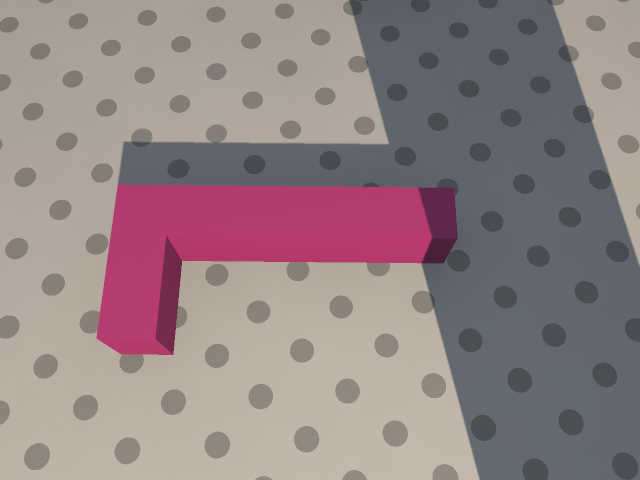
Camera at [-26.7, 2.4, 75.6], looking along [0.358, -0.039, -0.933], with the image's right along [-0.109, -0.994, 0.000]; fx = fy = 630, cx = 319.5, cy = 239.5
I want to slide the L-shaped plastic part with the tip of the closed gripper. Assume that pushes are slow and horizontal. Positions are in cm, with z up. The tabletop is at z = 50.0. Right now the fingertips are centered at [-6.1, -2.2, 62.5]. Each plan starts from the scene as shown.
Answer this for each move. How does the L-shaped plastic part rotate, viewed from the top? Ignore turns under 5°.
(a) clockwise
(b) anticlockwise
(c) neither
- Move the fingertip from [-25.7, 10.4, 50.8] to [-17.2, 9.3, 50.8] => a
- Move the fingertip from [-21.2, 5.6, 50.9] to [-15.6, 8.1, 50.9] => a
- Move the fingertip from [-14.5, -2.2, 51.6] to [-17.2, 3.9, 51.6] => a
